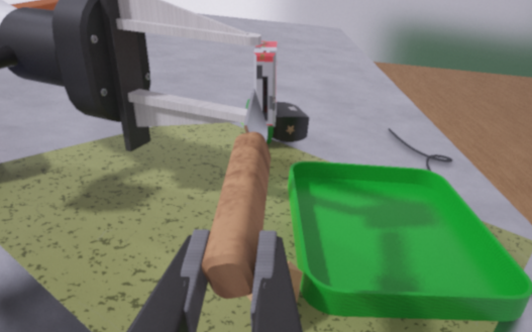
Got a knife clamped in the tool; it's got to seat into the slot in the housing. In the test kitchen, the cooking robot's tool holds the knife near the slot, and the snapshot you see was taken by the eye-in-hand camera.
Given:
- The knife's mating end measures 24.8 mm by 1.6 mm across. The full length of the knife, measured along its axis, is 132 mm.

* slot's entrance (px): (265, 99)
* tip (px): (260, 108)
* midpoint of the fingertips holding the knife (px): (236, 244)
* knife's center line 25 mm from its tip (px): (257, 128)
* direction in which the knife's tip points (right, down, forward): [0.02, -0.55, 0.83]
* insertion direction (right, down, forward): [-0.01, -0.49, 0.87]
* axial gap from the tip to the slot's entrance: 4.2 mm
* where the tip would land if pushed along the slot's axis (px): (261, 106)
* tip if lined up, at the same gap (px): (264, 101)
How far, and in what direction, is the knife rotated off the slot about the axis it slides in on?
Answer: 17 degrees counterclockwise
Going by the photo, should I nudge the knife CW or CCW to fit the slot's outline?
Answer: Nudge it 17° CW.
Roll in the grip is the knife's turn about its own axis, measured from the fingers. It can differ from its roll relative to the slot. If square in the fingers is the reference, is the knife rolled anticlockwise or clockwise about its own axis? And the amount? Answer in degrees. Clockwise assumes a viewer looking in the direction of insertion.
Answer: 15 deg anticlockwise
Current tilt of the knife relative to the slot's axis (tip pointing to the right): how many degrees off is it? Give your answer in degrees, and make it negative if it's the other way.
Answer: +1
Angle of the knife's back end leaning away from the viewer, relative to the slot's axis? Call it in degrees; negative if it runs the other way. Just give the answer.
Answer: +4
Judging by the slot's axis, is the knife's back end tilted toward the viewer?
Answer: no
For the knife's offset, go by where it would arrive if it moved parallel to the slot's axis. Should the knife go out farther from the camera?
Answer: No
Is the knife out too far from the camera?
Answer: Yes
